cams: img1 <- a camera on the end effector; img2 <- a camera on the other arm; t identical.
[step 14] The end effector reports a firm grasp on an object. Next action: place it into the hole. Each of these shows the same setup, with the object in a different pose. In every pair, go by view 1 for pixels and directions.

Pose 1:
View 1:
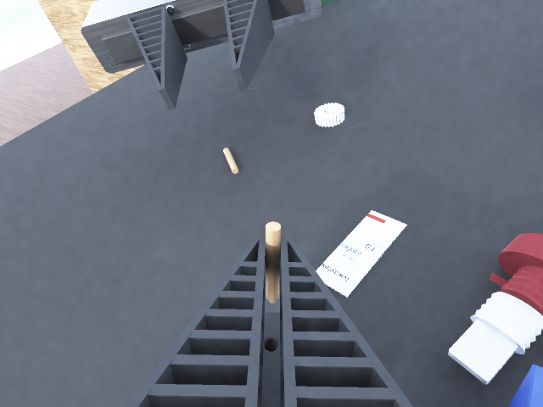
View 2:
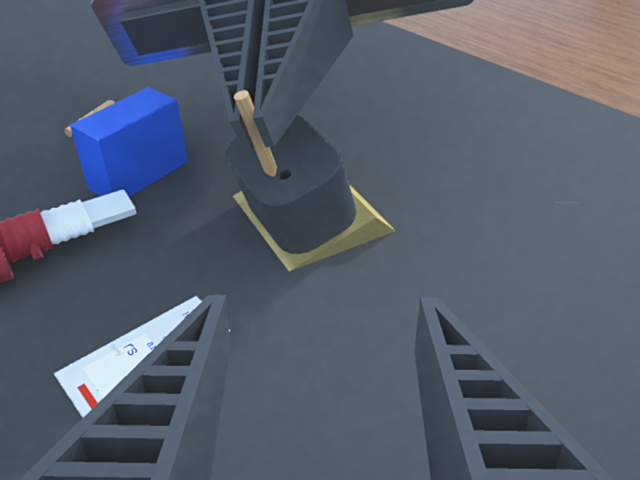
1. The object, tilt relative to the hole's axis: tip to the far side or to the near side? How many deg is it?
2 deg to the far side
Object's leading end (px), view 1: [272, 301]
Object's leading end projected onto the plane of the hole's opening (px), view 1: [272, 320]
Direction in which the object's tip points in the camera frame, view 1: [-0.01, 0.82, 0.57]

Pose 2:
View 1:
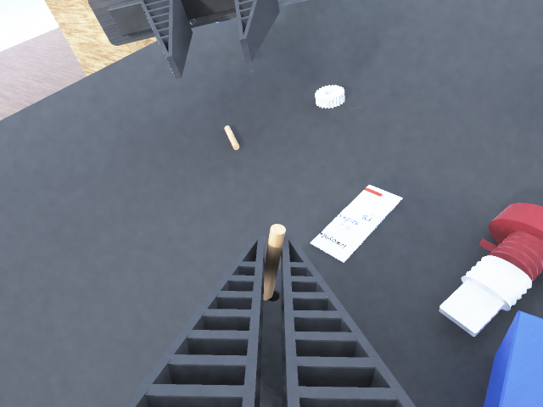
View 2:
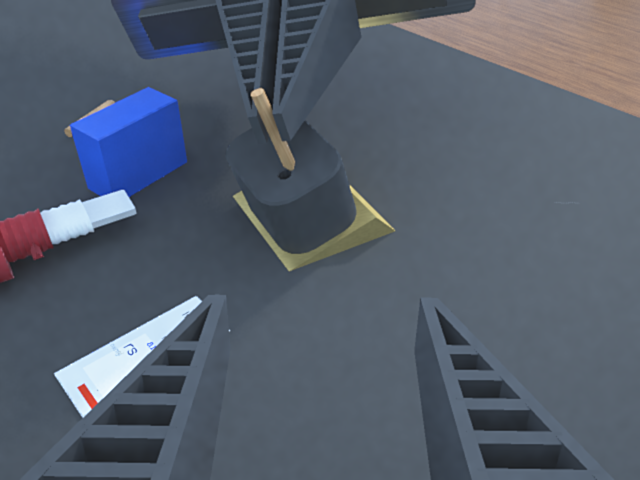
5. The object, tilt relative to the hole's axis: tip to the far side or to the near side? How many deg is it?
5 deg to the far side
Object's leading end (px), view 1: [265, 298]
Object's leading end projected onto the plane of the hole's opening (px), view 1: [265, 298]
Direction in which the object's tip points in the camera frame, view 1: [-0.12, 0.78, 0.62]

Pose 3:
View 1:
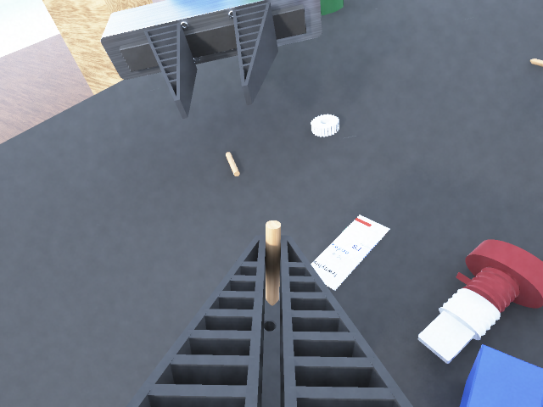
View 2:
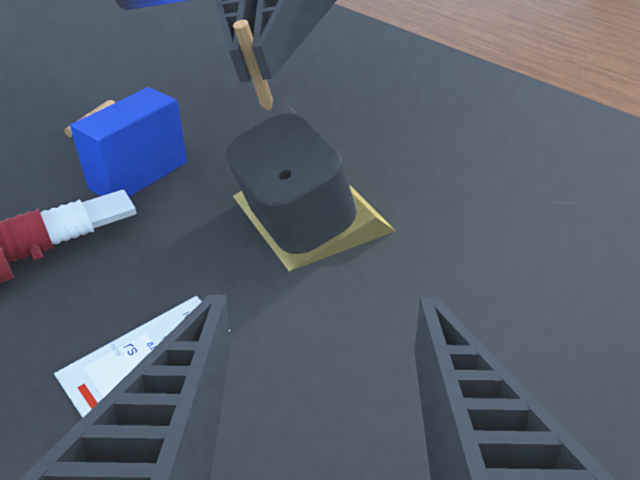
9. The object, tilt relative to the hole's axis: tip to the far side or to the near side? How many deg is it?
1 deg to the near side
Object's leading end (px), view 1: [272, 303]
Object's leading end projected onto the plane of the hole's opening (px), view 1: [269, 345]
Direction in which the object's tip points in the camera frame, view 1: [-0.01, 0.85, 0.53]

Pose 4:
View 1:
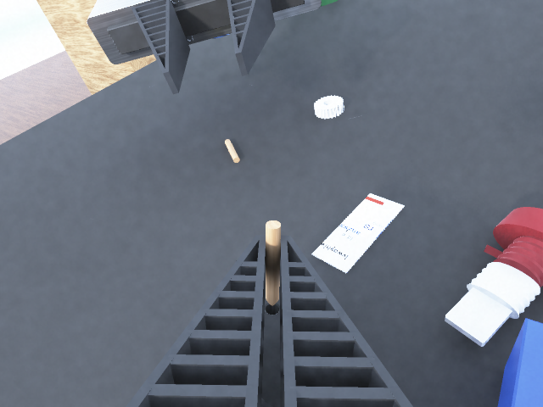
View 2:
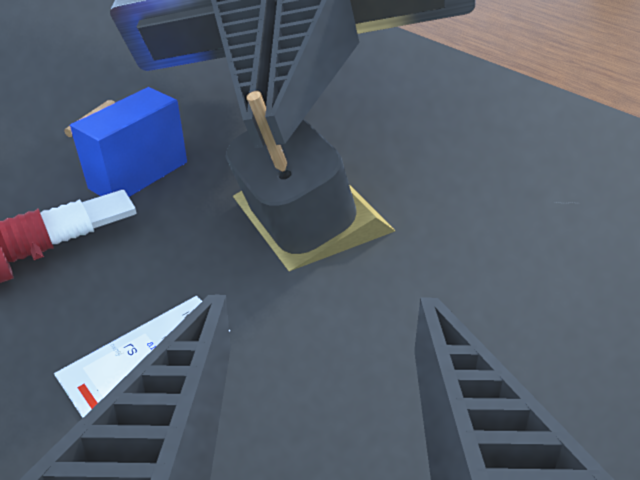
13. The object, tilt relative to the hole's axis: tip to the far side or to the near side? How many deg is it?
0 deg
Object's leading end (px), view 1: [272, 303]
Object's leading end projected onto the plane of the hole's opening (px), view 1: [272, 308]
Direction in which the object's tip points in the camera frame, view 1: [-0.01, 0.85, 0.53]
